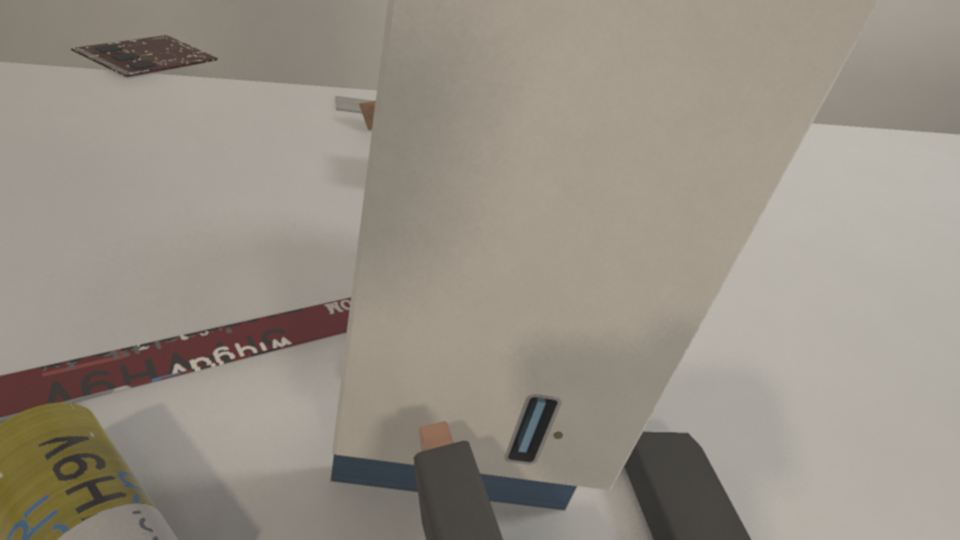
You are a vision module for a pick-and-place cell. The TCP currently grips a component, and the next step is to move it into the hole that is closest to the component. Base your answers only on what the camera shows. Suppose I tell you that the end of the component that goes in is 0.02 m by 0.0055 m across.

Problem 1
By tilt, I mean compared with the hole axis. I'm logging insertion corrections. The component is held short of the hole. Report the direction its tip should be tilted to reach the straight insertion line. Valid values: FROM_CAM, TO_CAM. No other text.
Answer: FROM_CAM

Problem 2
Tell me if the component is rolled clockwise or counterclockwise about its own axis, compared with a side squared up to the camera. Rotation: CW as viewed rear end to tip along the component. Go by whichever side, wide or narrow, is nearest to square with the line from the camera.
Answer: Clockwise

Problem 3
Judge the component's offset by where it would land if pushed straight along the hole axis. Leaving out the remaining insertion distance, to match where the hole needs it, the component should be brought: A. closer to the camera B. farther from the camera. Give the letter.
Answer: B

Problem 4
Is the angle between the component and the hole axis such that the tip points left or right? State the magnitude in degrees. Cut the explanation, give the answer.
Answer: Left, 17°

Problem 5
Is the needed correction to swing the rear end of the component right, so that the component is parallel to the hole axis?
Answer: No

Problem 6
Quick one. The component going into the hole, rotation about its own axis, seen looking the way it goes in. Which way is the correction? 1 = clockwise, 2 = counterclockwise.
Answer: 1

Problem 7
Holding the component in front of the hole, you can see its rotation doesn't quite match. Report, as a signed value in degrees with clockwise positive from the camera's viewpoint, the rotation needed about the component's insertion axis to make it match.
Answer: +13 degrees

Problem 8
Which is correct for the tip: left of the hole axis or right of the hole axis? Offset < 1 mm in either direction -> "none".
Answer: Left

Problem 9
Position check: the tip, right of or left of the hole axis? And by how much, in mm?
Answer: Left, 19.9 mm
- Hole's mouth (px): (531, 430)
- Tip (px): (435, 454)
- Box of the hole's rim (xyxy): [506, 395, 559, 462]
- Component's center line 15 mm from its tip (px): (455, 522)
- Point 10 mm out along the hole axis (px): (535, 470)
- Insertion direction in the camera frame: [-0.01, -0.57, 0.82]
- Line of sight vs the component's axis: 56°
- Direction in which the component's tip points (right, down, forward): [-0.30, -0.60, 0.75]
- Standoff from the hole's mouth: 8.9 mm
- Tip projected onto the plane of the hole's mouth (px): (437, 419)
